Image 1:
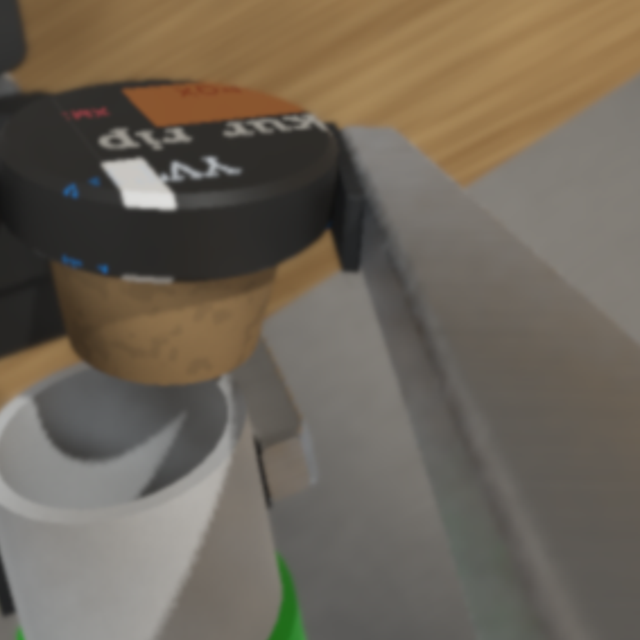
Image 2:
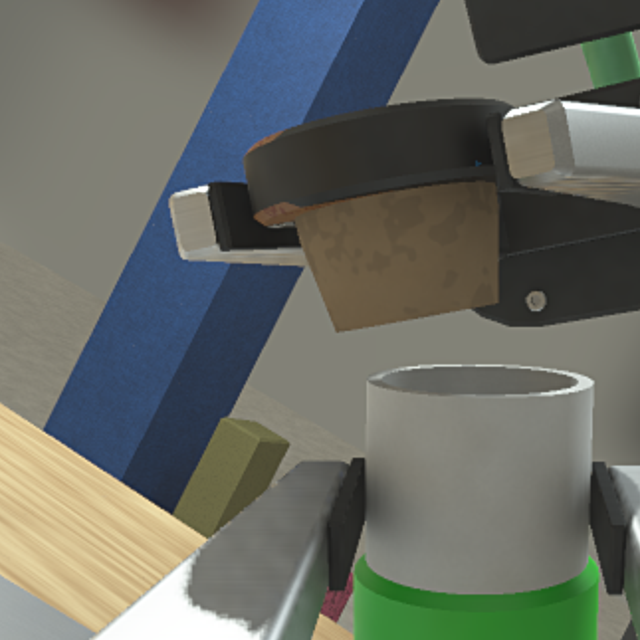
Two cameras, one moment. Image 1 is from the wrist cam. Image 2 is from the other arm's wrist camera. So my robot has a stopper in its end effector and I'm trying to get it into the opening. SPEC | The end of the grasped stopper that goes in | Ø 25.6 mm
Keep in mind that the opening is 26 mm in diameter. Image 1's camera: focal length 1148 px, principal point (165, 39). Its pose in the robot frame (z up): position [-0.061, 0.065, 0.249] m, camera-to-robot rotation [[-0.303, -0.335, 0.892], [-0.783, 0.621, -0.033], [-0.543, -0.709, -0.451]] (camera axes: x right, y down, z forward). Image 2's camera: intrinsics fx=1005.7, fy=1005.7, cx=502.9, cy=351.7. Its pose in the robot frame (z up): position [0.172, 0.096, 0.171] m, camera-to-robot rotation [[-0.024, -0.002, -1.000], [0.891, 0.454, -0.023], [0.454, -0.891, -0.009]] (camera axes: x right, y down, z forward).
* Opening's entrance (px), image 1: (111, 427)
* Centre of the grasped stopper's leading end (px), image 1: (162, 331)
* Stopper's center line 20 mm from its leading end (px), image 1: (166, 164)
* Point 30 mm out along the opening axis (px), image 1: (53, 180)
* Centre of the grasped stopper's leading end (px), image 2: (417, 317)
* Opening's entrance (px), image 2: (480, 379)
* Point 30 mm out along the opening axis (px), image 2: (484, 148)
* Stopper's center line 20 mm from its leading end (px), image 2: (388, 163)
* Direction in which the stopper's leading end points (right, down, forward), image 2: [0.18, 0.98, 0.06]
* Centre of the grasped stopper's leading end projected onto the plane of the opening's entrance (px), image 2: (416, 379)
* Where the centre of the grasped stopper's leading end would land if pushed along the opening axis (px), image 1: (176, 393)

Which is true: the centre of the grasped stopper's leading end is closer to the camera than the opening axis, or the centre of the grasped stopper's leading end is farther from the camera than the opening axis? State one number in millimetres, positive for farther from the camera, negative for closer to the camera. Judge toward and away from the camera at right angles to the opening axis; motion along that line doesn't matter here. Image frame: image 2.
-1

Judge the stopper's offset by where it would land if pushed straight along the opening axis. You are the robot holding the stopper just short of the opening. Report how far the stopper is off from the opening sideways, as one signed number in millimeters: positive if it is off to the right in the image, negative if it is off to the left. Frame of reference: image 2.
-8 mm

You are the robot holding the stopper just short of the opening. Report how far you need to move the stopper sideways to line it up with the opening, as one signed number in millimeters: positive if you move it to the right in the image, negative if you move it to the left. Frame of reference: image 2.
+8 mm

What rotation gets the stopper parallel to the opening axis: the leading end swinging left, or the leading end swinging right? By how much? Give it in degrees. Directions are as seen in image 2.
Left, 11 degrees

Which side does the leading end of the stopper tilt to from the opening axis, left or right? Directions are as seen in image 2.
Right

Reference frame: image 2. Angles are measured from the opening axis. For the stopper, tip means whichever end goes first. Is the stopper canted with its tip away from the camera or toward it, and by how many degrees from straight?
Tip toward the camera, 4°

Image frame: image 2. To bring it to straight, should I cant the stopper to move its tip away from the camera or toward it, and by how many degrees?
Tip away from the camera, 4°

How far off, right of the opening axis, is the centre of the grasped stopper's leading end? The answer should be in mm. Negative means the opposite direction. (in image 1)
8
